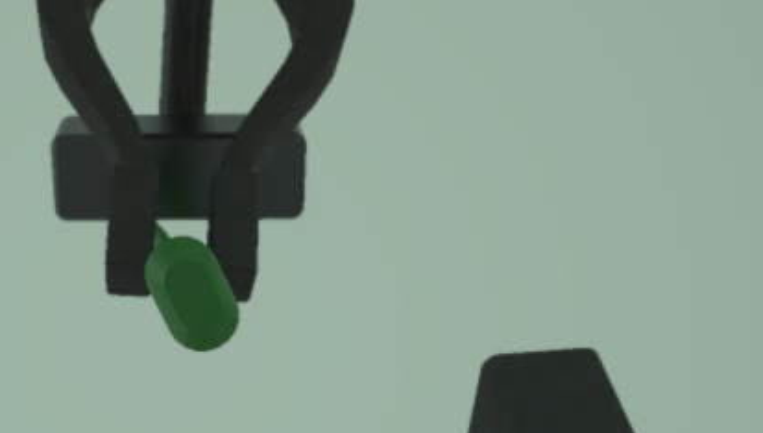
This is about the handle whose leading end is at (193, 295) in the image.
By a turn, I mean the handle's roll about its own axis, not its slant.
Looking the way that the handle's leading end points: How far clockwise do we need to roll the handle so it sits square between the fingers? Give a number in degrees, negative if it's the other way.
-29.7

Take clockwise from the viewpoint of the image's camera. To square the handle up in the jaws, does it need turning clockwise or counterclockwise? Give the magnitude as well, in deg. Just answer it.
29.7° clockwise
